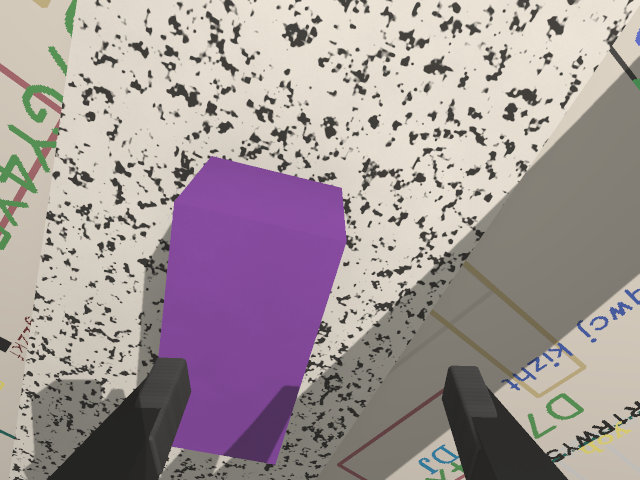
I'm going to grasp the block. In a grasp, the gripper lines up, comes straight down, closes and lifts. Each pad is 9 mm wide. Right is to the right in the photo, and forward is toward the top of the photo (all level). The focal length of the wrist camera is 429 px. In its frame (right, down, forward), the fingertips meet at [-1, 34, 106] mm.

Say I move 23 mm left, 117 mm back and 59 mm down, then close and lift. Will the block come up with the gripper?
No

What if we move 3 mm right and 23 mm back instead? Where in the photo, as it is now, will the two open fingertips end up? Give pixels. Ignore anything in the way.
[212, 438] and [443, 444]

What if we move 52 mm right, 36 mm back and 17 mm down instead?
[382, 419] and [579, 425]

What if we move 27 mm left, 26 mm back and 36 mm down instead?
[153, 353] and [333, 358]

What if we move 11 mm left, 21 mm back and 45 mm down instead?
[201, 325] and [375, 330]
